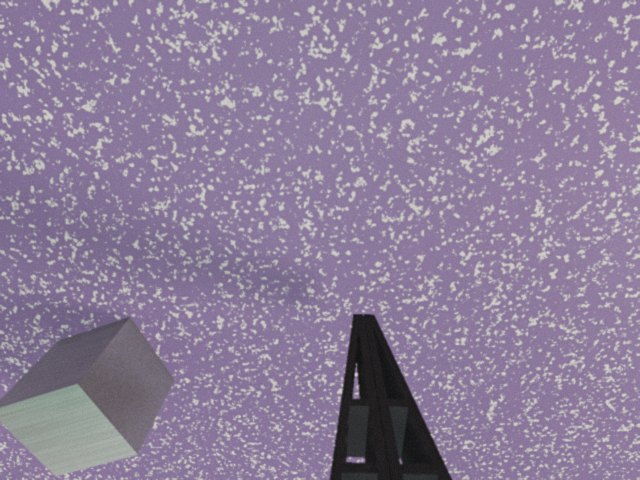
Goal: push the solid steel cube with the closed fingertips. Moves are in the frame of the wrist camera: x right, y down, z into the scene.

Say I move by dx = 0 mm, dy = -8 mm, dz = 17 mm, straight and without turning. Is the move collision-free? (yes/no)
no
